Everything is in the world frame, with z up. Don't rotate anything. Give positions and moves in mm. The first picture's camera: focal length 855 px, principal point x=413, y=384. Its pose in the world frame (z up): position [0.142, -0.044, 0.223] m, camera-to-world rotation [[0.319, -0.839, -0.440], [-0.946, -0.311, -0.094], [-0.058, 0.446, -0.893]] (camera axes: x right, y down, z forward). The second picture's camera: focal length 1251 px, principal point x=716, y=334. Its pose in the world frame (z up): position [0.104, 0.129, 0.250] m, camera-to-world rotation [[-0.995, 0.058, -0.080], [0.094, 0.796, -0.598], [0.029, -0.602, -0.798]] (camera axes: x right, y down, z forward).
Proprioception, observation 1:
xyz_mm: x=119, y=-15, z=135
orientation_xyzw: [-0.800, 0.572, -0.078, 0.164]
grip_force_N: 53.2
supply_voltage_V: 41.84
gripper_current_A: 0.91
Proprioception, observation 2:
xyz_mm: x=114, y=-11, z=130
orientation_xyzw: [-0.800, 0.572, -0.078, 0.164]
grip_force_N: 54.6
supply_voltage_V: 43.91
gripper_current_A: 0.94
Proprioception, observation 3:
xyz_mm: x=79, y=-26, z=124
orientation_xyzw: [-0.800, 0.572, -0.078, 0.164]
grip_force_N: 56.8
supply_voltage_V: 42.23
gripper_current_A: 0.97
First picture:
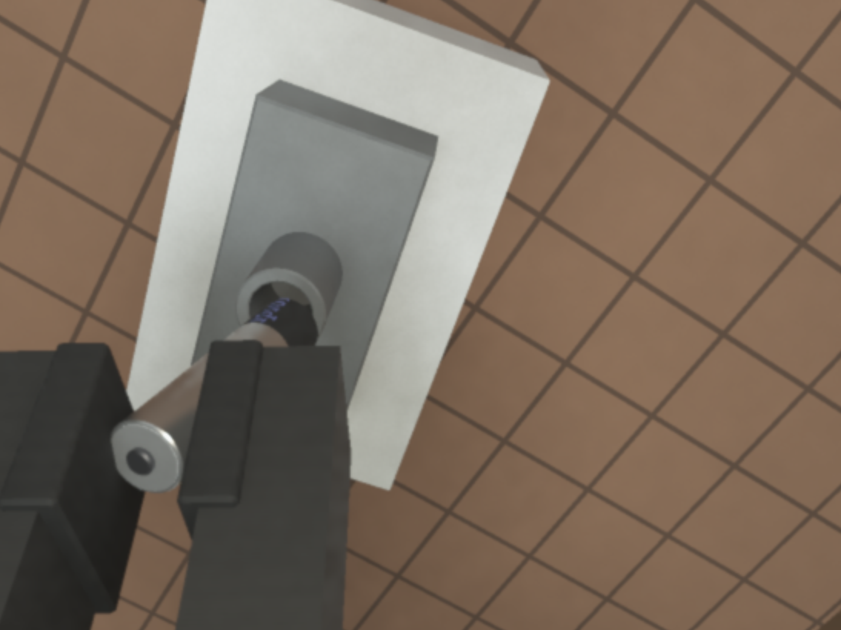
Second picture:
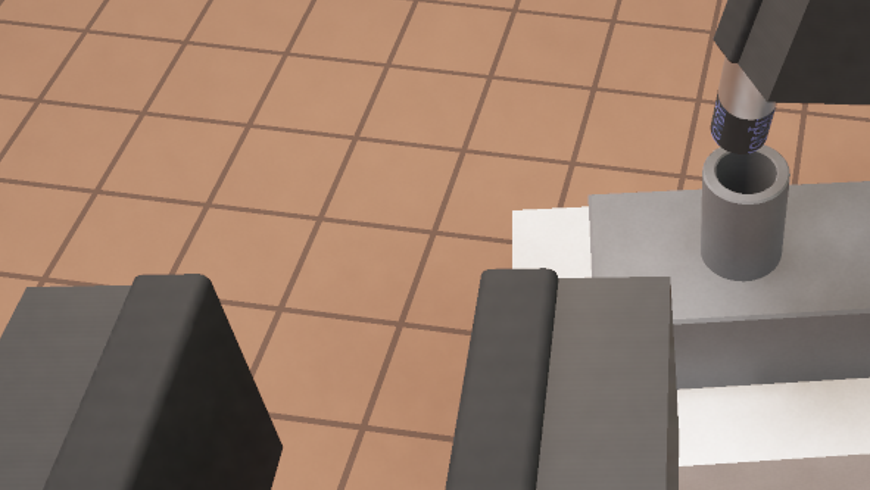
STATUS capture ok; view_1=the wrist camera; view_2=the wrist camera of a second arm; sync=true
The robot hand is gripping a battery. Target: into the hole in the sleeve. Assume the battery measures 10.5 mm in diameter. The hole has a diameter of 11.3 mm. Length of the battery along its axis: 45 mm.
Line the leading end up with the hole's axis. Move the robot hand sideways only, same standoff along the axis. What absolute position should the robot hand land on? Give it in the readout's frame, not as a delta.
x=78, y=-23, z=124
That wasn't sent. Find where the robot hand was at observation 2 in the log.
x=114, y=-11, z=130
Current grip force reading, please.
56.8 N
